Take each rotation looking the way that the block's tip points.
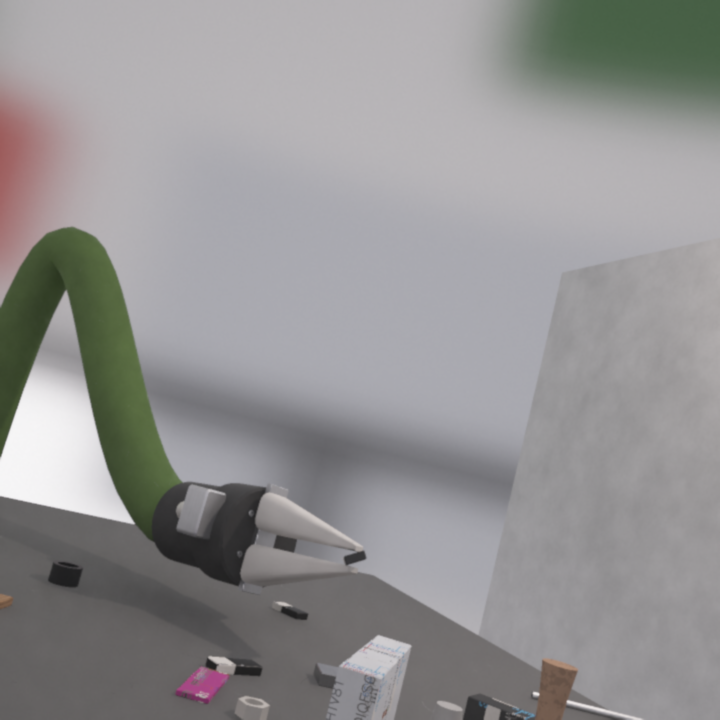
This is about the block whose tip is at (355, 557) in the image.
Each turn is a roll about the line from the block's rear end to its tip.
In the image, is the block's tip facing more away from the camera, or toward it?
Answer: toward

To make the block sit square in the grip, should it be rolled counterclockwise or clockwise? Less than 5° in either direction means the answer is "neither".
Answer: counterclockwise
